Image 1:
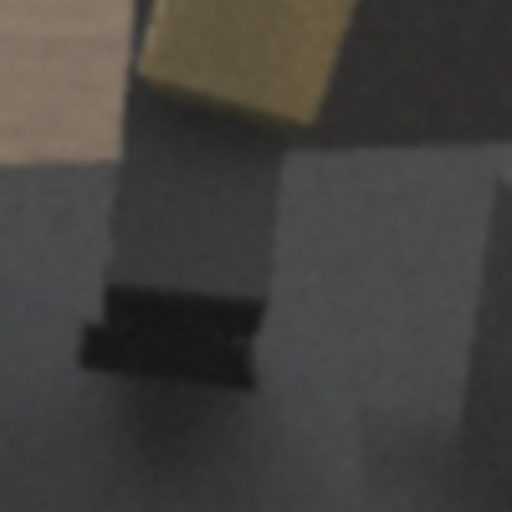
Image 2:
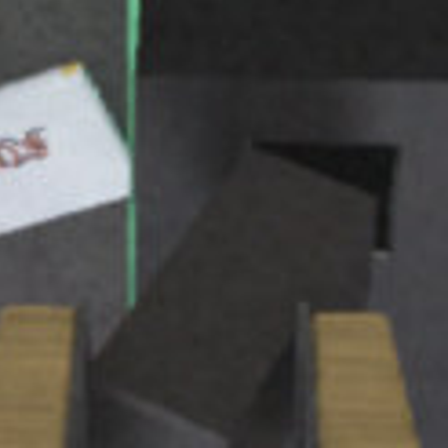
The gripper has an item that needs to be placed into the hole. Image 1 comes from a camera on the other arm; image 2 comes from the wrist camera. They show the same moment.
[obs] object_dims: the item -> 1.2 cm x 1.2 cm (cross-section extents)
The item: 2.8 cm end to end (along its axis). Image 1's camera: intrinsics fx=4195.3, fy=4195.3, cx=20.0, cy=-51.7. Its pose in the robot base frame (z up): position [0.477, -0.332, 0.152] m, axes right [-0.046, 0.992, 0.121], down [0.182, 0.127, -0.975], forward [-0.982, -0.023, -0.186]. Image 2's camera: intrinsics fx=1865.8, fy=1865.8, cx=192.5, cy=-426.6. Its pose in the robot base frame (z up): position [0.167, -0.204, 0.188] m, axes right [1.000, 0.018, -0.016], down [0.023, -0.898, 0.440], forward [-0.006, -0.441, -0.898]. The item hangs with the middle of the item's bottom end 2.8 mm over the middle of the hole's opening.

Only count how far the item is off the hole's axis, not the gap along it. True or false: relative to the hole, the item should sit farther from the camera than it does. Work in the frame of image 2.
True
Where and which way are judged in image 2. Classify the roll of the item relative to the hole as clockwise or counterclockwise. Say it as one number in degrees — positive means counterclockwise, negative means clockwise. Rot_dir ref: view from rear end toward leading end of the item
0
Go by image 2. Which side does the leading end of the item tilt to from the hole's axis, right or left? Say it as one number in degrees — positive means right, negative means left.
28
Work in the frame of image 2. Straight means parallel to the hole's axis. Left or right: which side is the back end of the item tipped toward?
Left
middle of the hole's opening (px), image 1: [167, 355]
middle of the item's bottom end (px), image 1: [183, 316]
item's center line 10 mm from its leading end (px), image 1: [195, 186]
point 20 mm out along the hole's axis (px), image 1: [202, 92]
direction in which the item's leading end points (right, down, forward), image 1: [-0.11, 0.95, -0.30]
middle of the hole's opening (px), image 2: [320, 201]
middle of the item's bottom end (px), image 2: [312, 218]
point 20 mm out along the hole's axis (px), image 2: [332, 392]
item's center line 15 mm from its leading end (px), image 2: [229, 344]
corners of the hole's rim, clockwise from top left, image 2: [251, 146], [395, 149], [387, 255], [248, 252]
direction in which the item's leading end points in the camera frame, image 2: [0.48, -0.40, 0.78]
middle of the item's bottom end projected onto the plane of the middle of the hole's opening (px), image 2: [310, 194]
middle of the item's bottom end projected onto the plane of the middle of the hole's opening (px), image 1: [178, 353]
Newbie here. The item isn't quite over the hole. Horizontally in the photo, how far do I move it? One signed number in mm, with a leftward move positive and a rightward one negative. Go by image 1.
+0.8 mm
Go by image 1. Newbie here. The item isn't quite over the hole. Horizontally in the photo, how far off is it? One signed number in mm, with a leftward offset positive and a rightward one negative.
-0.8 mm
